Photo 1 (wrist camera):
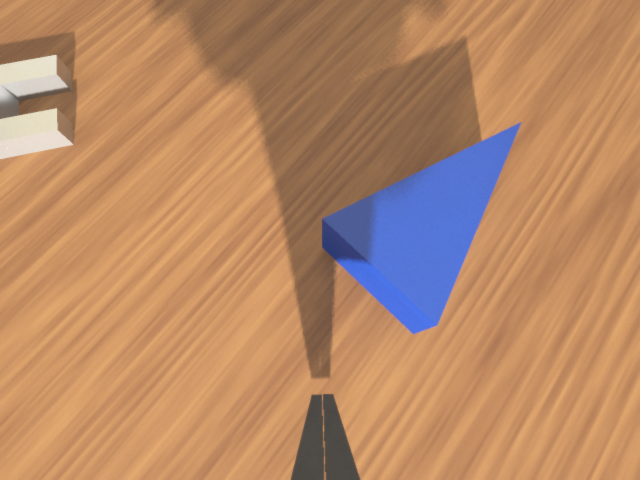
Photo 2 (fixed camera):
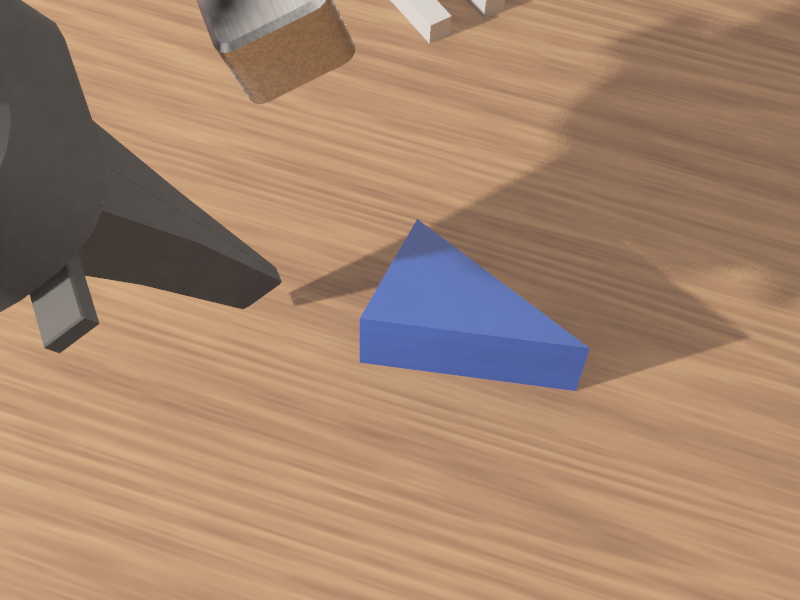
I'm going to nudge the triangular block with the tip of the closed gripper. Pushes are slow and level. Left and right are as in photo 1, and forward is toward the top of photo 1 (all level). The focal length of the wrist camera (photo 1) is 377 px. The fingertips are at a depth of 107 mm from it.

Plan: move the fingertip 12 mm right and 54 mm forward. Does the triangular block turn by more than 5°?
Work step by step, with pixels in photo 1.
The push goes from (323, 416) to (359, 236).
In photo 1, it goes mostly up.
The center of mass is at (418, 231).
The push's line passes left of the center of mass.
Pushing up, left of the center of mass, turns it clockwise.
Answer: Yes.
